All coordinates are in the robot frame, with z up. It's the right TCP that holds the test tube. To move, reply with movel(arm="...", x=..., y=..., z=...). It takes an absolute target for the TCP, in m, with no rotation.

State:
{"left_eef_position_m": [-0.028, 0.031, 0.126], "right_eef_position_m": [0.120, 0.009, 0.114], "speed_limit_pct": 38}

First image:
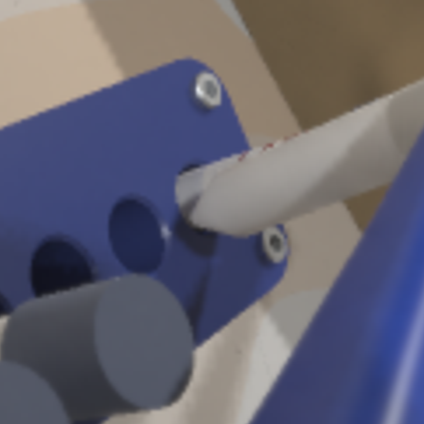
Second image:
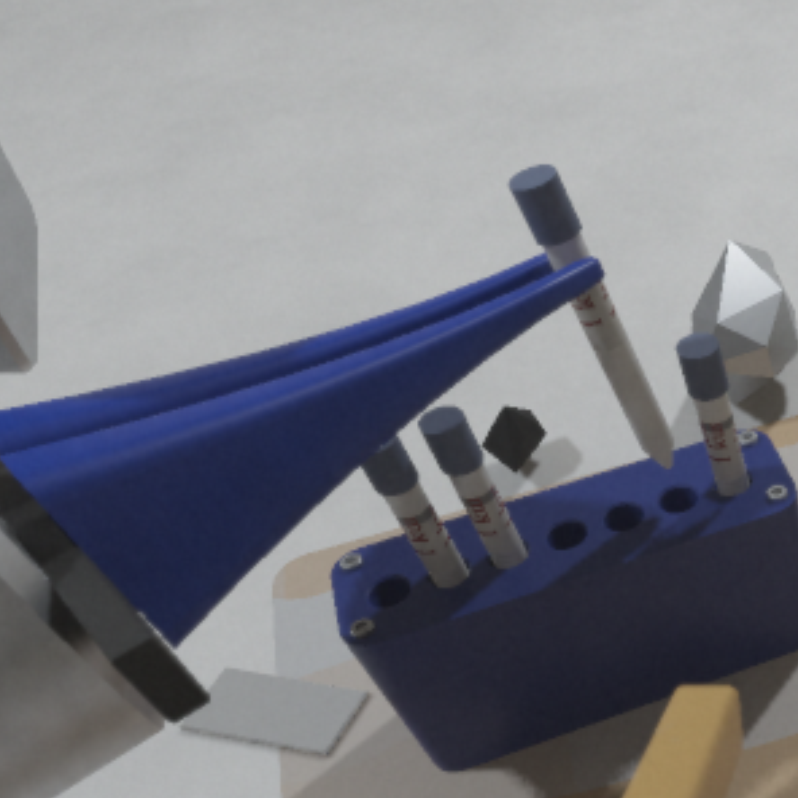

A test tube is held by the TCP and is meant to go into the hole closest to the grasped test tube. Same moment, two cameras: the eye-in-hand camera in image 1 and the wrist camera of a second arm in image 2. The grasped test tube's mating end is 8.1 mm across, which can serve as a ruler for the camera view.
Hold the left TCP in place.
movel(arm="left", x=-0.028, y=0.031, z=0.126)
